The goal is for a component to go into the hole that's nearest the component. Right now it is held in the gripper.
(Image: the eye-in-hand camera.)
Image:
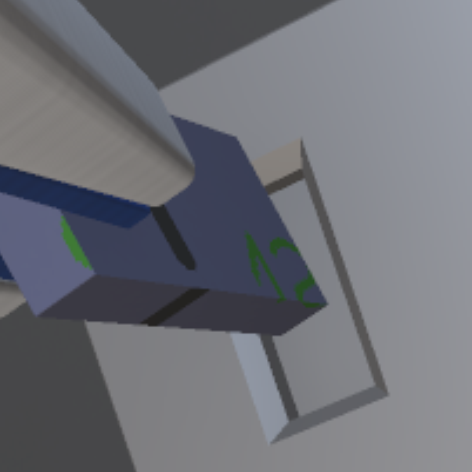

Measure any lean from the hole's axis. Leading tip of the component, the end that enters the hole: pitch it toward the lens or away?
Toward the lens
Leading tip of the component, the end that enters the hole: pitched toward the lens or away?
Away
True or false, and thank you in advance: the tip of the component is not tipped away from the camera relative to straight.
False
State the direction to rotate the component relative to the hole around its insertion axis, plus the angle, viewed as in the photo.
clockwise, 8.8°
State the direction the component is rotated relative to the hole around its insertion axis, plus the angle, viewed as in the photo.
counterclockwise, 8.8°
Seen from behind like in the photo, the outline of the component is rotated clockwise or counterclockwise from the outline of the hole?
counterclockwise
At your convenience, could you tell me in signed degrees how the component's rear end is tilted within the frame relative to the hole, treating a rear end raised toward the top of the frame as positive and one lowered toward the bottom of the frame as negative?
-3.4°
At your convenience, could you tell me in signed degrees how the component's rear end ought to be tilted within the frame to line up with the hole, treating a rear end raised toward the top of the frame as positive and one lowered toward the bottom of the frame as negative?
+3.4°
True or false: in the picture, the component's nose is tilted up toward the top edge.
True
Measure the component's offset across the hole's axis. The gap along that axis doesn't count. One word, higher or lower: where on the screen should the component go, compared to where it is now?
lower
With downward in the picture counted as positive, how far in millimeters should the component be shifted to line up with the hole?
+3.8 mm
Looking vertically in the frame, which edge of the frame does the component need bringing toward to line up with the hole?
The bottom edge
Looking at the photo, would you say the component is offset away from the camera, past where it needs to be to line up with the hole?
Yes
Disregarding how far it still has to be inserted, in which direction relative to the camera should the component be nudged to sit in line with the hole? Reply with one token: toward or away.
toward
